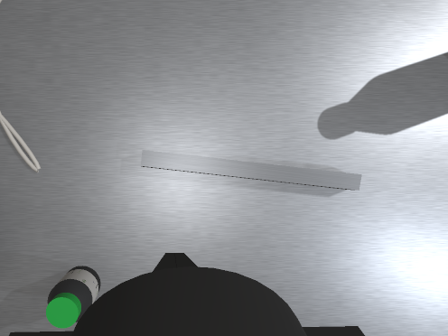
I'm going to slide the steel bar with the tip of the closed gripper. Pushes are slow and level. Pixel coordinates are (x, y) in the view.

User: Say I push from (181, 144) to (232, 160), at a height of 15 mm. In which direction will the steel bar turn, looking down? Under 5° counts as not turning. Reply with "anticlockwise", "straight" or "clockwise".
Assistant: straight

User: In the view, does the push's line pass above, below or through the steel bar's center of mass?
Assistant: Through it

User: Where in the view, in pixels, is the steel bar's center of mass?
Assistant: (248, 170)

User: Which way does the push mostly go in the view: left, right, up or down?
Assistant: right
